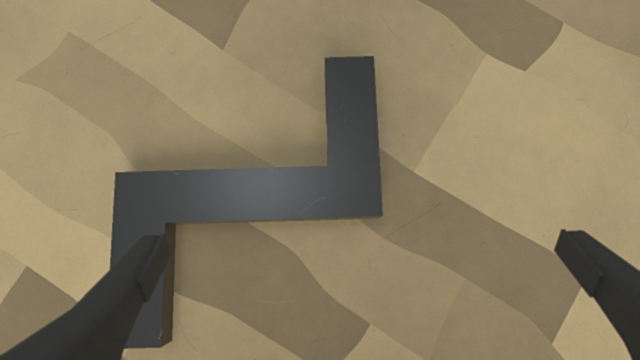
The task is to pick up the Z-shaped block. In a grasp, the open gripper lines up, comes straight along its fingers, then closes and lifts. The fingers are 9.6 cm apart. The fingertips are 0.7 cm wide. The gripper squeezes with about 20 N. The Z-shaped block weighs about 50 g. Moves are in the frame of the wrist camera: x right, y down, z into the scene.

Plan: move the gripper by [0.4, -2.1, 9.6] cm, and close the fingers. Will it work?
No.

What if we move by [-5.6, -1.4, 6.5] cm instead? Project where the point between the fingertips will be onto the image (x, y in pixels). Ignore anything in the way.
[206, 183]

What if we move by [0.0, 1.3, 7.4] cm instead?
[344, 246]

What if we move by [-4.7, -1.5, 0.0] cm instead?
[170, 182]

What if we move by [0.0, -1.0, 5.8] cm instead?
[347, 194]

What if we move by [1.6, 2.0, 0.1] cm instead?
[424, 319]

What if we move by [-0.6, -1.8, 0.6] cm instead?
[335, 168]

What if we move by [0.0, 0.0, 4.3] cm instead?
[349, 223]
